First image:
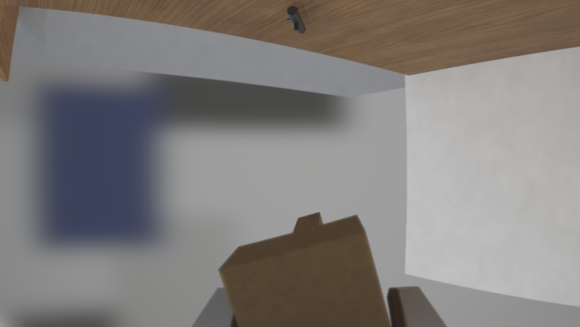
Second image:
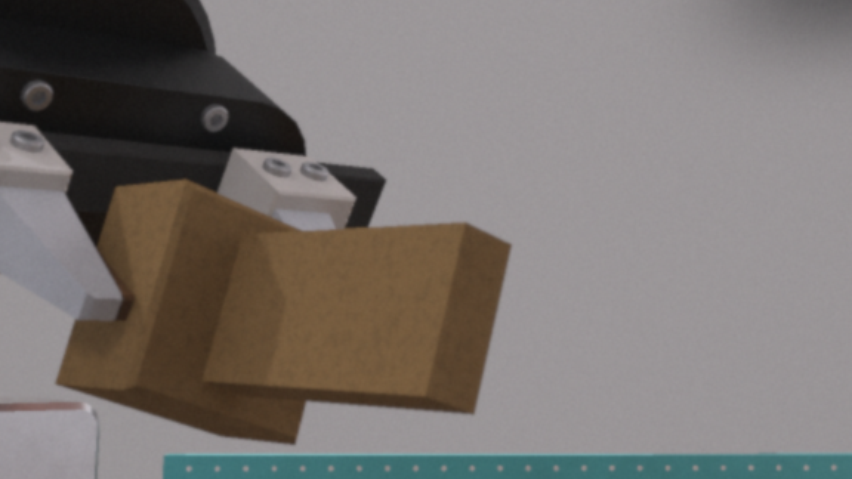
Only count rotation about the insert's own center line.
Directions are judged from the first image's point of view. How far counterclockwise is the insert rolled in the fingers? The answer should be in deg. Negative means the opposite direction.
16

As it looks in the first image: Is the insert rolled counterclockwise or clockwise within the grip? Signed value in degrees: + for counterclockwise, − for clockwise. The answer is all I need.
16

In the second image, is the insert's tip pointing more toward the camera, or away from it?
Toward

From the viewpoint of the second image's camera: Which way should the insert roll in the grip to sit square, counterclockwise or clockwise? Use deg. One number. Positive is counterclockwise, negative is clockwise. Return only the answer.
16
